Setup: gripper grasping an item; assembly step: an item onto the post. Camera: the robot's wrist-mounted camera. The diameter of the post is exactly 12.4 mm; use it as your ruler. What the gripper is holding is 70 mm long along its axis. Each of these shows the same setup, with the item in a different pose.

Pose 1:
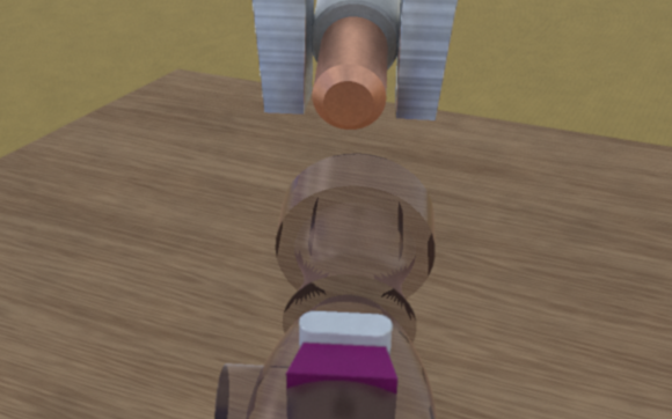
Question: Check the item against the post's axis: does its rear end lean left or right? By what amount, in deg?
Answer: 0°
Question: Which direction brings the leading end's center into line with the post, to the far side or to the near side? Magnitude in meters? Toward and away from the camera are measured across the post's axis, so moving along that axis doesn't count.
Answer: 0.003 m to the near side
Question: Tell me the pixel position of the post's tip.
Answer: (348, 103)
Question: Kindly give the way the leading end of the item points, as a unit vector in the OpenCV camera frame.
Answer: [0.04, -0.60, 0.80]

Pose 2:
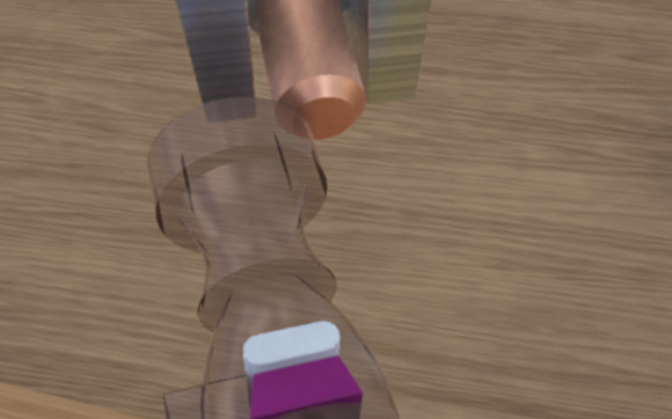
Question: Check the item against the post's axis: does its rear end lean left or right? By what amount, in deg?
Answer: 4° right
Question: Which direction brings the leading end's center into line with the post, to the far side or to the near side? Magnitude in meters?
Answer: 0.001 m to the near side
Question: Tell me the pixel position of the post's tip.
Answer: (323, 118)
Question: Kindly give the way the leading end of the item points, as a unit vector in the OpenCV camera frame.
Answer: [-0.27, -0.79, 0.55]

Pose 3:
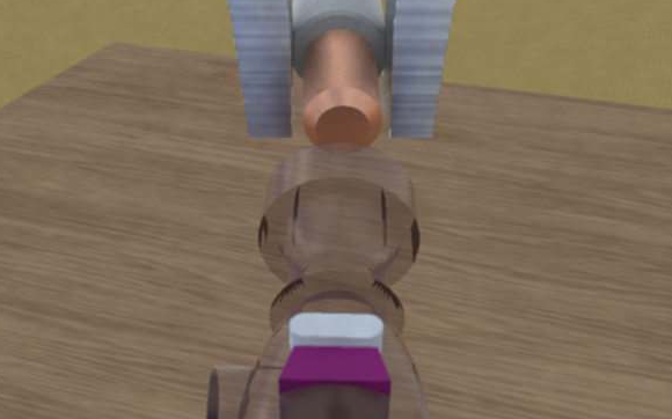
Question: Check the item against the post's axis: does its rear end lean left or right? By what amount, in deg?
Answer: 2° left
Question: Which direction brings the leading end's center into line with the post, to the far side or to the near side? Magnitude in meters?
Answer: 0.002 m to the near side
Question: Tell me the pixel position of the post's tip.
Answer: (342, 128)
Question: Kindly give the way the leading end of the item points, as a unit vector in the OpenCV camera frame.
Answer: [0.00, -0.65, 0.76]

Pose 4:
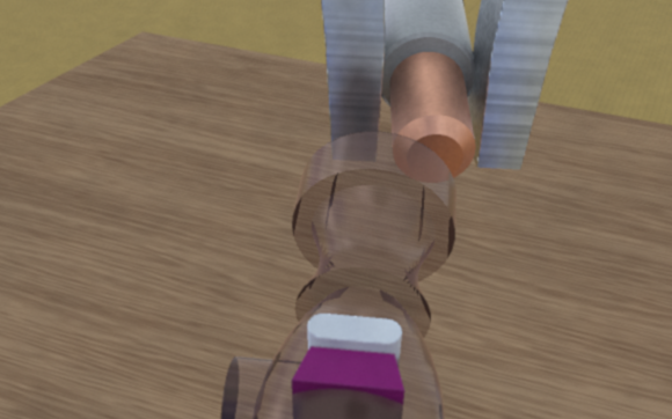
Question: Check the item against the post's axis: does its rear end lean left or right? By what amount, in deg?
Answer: 6° left
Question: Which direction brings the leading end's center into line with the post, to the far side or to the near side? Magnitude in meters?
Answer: 0.001 m to the far side
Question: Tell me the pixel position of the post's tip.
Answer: (434, 157)
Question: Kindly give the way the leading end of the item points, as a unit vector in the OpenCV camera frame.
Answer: [0.10, -0.68, 0.72]

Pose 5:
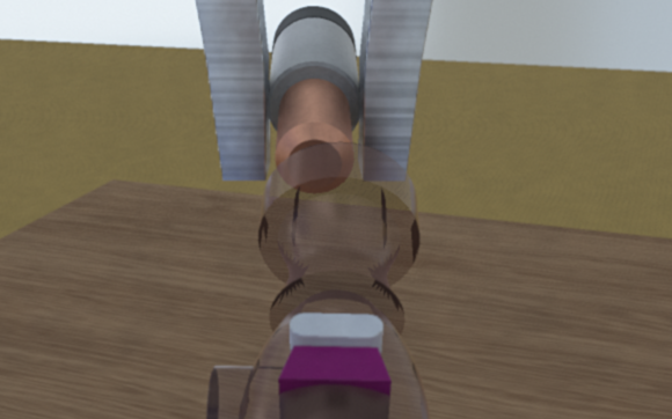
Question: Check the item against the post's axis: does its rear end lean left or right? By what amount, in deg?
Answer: 3° left
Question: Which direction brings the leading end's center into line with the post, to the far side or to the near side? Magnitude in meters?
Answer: 0.000 m
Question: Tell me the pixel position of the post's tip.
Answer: (314, 164)
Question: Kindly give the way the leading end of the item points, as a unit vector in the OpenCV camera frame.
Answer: [0.00, -0.65, 0.76]

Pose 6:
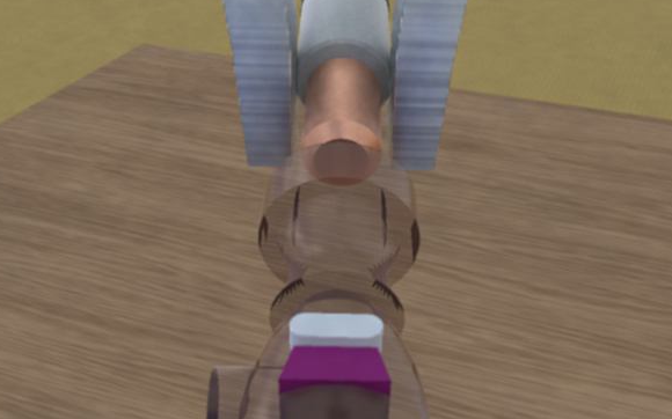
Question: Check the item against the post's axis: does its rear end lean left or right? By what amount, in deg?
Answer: 0°
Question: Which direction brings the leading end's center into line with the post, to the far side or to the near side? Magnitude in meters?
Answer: 0.000 m
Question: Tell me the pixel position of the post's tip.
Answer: (341, 161)
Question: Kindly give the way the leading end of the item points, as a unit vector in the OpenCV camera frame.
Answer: [0.00, -0.65, 0.76]

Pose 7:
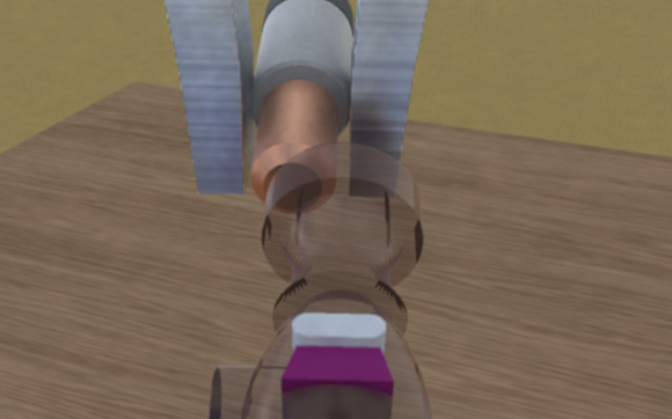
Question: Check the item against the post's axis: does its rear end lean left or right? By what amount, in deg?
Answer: 0°
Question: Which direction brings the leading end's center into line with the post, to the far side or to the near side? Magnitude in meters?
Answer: 0.001 m to the near side
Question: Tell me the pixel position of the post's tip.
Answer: (292, 187)
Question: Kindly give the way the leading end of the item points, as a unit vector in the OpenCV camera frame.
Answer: [0.00, -0.64, 0.76]

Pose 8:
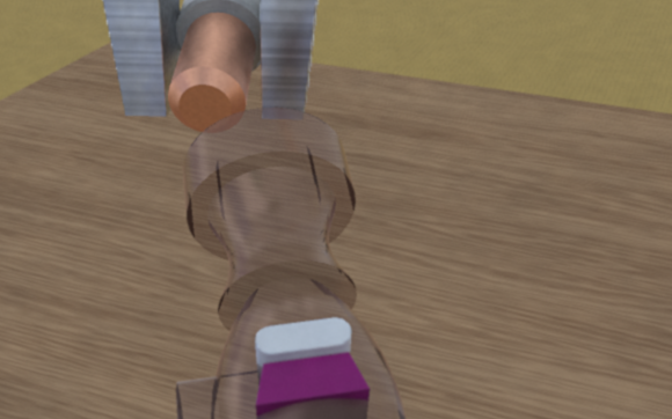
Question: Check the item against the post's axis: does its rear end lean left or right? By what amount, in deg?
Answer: 13° right
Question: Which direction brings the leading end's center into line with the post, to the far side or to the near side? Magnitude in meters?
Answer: 0.008 m to the far side
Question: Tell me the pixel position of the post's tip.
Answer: (205, 107)
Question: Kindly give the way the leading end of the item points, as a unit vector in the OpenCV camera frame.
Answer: [-0.19, -0.76, 0.62]
